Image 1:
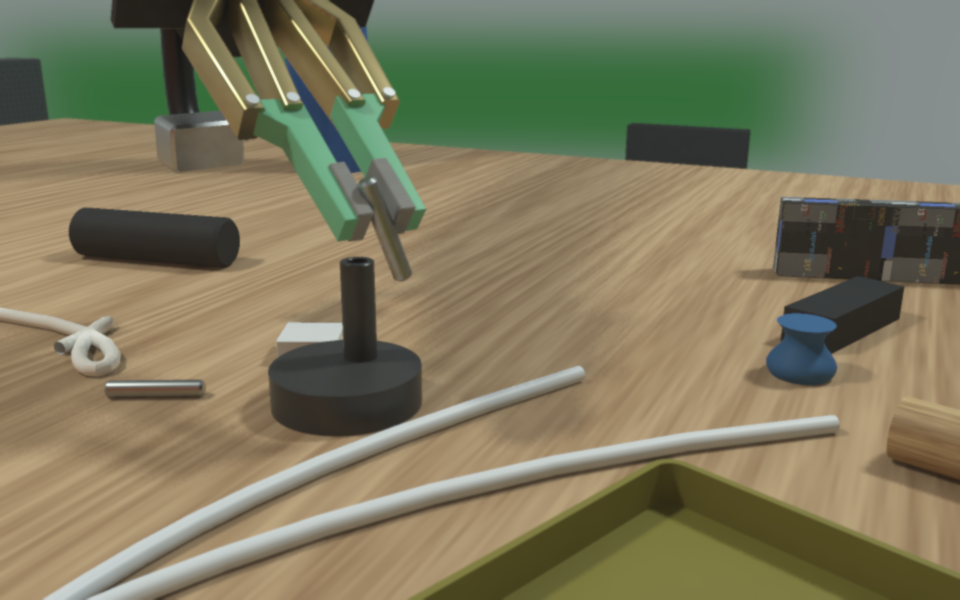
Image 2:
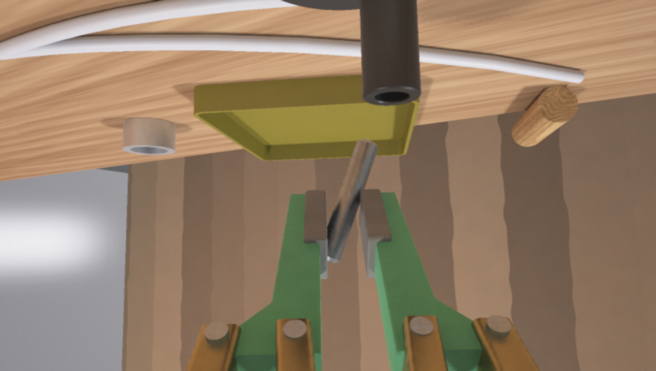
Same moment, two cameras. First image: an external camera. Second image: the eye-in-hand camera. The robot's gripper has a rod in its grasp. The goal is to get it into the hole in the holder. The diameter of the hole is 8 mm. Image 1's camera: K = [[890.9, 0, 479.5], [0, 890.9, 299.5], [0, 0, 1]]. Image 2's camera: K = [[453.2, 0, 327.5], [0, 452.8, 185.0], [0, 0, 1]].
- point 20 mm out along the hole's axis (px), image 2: (395, 183)
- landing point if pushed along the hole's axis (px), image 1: (404, 284)

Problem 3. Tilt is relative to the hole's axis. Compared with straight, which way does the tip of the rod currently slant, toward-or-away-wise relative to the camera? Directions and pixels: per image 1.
Away from the camera

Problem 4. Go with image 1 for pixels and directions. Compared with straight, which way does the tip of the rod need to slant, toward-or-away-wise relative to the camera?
Toward the camera

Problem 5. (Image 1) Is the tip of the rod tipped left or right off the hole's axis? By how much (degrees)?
right, 18°
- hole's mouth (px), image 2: (391, 97)
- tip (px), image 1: (404, 278)
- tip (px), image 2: (368, 141)
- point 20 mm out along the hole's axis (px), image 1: (354, 210)
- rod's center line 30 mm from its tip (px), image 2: (337, 233)
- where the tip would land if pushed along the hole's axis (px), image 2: (368, 135)
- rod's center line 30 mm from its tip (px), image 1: (374, 202)
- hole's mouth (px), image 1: (356, 260)

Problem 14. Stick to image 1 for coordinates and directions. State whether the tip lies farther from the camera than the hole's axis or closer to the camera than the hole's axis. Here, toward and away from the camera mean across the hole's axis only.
closer
